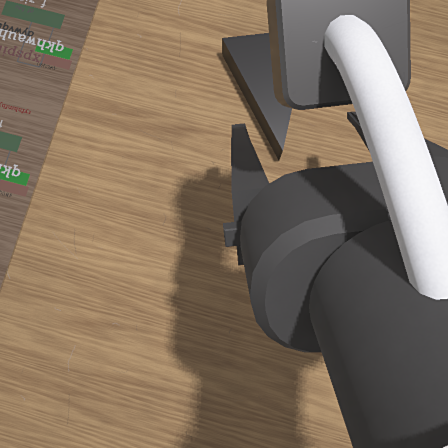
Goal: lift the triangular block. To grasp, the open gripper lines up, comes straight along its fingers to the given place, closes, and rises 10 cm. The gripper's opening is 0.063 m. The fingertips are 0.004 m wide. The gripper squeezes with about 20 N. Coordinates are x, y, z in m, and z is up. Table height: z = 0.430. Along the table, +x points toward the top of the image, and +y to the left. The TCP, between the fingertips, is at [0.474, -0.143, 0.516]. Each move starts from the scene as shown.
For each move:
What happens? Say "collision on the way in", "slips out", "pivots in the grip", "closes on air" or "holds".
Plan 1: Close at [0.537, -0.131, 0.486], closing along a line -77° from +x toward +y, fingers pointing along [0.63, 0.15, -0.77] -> closes on air
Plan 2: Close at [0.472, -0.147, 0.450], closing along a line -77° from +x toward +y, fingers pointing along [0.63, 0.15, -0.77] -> closes on air
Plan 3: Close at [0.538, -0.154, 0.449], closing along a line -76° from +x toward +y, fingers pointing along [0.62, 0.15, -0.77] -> collision on the way in
